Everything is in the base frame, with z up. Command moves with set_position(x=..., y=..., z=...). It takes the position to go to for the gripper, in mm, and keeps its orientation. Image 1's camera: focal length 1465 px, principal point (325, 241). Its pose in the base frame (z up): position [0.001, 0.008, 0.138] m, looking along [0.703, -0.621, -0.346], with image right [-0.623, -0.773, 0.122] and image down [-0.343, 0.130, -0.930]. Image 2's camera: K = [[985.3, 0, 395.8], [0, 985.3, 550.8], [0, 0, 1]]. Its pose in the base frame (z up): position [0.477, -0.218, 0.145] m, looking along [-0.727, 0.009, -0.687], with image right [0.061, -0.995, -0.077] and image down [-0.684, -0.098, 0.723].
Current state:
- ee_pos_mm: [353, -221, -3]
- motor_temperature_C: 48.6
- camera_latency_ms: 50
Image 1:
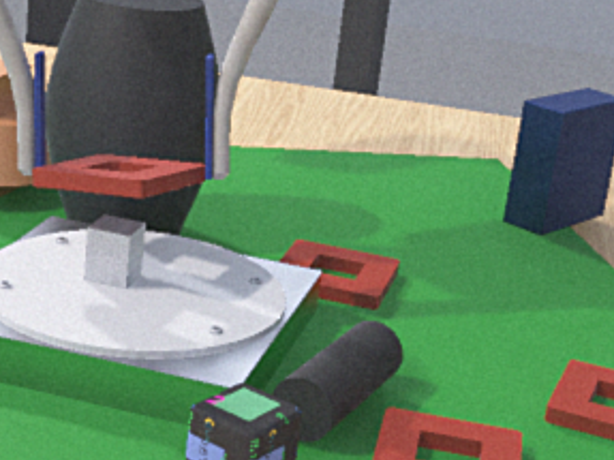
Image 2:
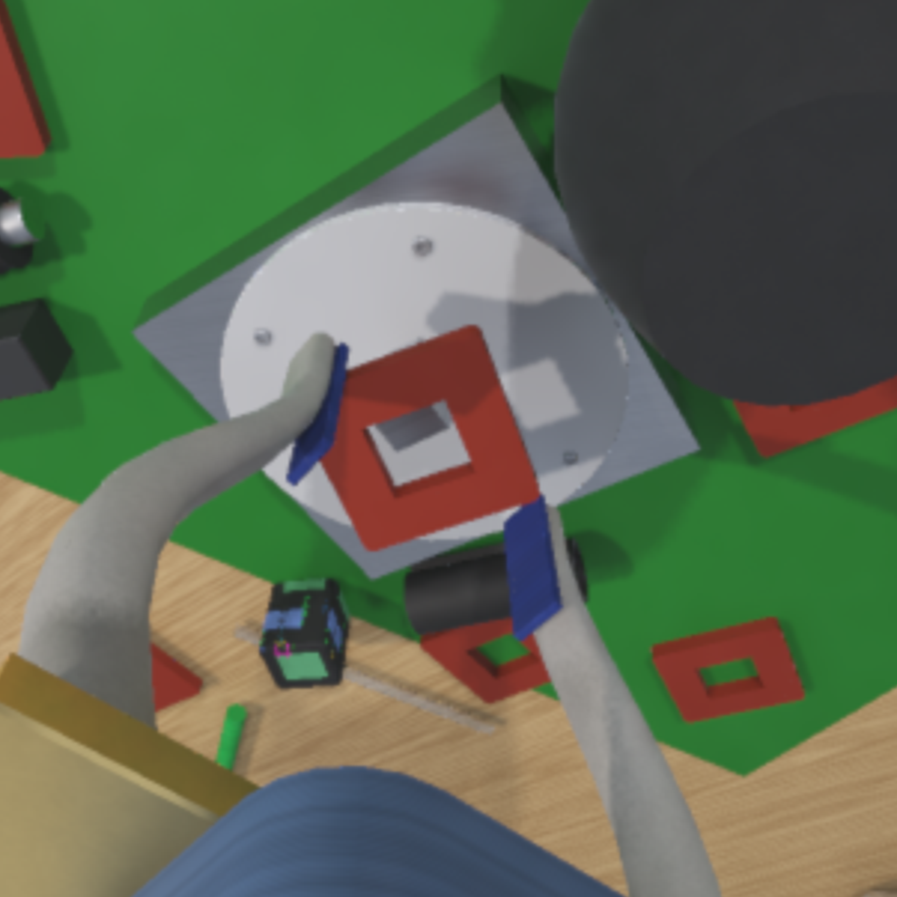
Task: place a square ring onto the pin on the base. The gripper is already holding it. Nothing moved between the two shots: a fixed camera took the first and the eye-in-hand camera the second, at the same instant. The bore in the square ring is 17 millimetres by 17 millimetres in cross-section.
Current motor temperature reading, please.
48.6 C
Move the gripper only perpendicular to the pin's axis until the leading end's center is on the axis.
set_position(x=348, y=-218, z=-3)
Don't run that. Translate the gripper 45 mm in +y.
set_position(x=353, y=-176, z=-3)
